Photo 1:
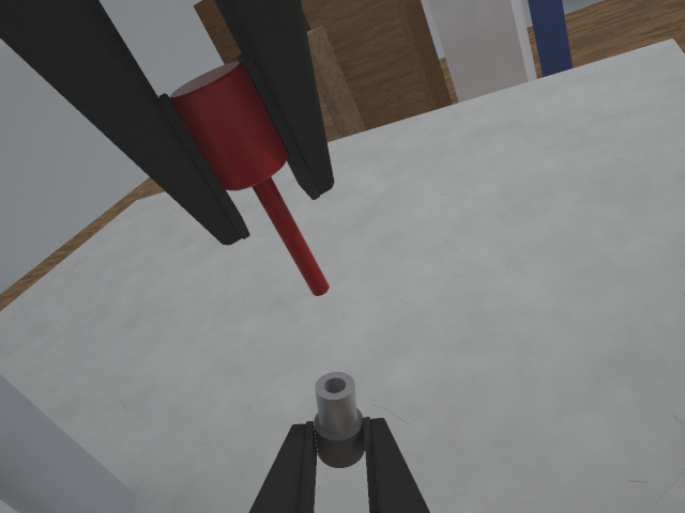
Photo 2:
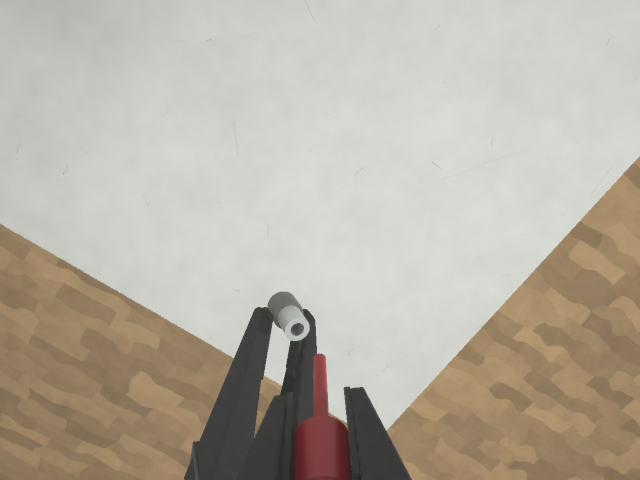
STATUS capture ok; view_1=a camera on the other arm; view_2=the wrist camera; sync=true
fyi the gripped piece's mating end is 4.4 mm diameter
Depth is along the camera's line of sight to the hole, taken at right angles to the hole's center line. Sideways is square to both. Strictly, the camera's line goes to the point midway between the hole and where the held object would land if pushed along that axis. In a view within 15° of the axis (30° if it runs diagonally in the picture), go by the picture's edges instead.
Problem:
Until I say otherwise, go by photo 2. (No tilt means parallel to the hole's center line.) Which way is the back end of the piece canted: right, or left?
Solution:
It's canted left.
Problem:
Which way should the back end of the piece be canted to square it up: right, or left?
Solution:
It should be canted right.
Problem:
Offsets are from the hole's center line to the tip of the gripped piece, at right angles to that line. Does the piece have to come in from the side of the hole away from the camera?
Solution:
No
